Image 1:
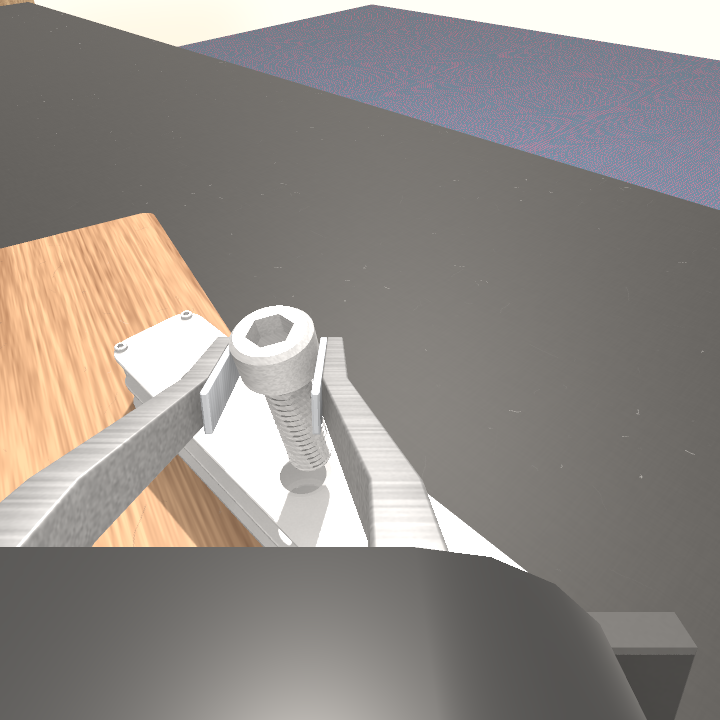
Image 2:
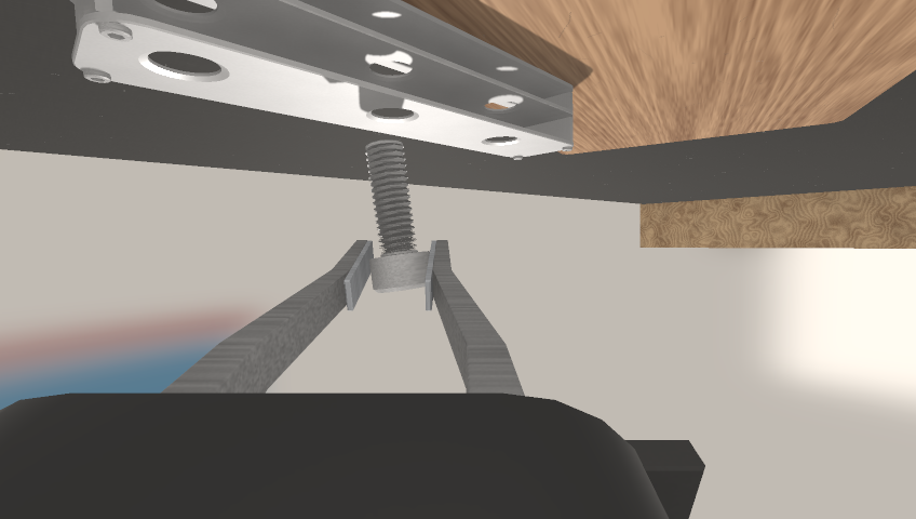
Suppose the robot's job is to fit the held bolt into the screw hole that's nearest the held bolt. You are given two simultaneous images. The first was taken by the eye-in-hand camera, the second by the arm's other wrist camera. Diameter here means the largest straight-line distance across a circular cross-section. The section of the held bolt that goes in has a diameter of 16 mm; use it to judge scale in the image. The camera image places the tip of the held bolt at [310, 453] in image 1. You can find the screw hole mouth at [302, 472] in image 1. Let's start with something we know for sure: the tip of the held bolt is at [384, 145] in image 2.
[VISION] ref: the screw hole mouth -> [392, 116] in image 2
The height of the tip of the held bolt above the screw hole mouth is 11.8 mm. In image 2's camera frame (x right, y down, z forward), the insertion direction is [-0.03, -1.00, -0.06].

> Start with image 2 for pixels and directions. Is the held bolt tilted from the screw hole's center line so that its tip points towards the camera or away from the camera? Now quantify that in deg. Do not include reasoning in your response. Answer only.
away, 4 degrees
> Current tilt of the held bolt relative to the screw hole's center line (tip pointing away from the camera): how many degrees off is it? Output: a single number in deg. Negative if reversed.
4
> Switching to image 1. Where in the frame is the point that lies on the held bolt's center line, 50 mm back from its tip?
[277, 353]
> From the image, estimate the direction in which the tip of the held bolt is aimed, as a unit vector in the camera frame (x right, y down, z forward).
[0.14, 0.70, 0.70]
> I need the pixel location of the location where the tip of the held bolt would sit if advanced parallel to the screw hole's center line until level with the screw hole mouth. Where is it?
[313, 474]
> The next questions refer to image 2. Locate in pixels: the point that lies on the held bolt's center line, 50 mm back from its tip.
[401, 266]
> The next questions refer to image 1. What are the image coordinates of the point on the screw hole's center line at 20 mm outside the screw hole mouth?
[297, 437]
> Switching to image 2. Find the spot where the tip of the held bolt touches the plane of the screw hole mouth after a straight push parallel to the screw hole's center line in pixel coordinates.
[382, 115]
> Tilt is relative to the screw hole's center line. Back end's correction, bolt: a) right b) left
b
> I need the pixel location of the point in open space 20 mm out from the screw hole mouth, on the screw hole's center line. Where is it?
[394, 165]
